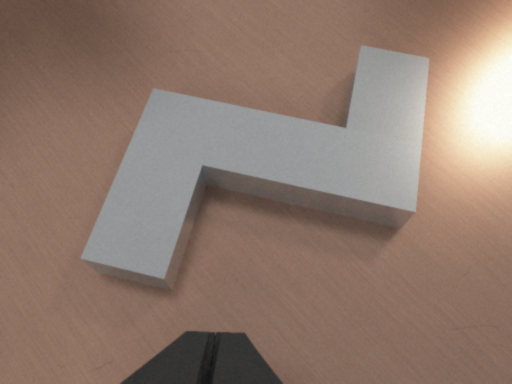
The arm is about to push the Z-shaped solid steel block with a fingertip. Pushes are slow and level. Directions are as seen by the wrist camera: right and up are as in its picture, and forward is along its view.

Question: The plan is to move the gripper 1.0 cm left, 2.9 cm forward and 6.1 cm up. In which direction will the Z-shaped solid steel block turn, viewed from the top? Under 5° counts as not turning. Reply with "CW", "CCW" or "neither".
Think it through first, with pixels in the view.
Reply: The push goes from (215, 355) to (194, 159).
In the view, it goes mostly up.
The center of mass is at (274, 157). Projected to the push's height, it's at (275, 152).
The push's line passes left of the center of mass.
Pushing up, left of the center of mass, turns it clockwise.
Answer: CW
